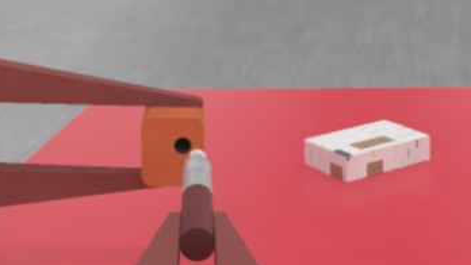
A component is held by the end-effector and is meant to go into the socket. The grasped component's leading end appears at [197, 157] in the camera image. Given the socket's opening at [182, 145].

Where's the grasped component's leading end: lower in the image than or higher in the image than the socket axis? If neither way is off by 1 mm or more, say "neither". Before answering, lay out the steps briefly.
Tip at [197, 157], socket at [182, 145]
Gap along the axis ≈ 21.4 mm
Pushed straight in, it lands at [197, 137]
Its miss has a component of 8.0 px up in the image
Scale that way ≈ 3.5 px/mm
Offset = 8.0 / 3.5 = 2.3 mm
Answer: higher
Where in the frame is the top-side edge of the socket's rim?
[182, 137]
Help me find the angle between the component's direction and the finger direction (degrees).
0
